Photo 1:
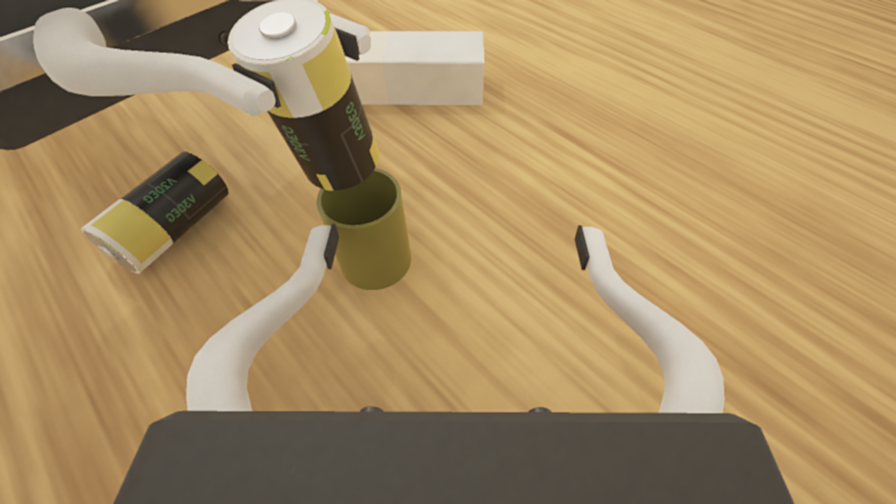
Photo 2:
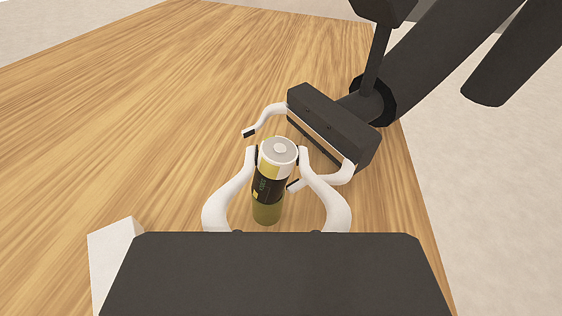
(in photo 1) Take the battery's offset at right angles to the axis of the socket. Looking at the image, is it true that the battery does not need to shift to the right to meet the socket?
No

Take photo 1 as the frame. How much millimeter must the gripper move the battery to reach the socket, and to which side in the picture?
2.5 mm to the right

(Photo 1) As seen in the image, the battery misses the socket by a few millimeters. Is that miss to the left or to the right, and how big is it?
To the left, 2.5 mm

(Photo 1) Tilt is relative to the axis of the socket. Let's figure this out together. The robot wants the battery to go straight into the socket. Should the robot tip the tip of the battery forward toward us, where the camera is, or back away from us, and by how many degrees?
Forward toward us, 4.9 degrees.

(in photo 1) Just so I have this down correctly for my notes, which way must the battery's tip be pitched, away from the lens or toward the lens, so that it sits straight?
Toward

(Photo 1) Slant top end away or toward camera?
away

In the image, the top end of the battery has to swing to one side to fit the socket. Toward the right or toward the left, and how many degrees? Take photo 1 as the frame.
Toward the right, 6.7°

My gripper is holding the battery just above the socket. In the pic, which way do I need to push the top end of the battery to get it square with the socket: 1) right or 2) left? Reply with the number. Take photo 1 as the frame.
1

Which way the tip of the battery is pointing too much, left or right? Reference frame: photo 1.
It points too much to the right.

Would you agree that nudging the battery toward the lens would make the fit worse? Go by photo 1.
No

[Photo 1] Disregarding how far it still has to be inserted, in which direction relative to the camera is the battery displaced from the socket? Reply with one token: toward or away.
away
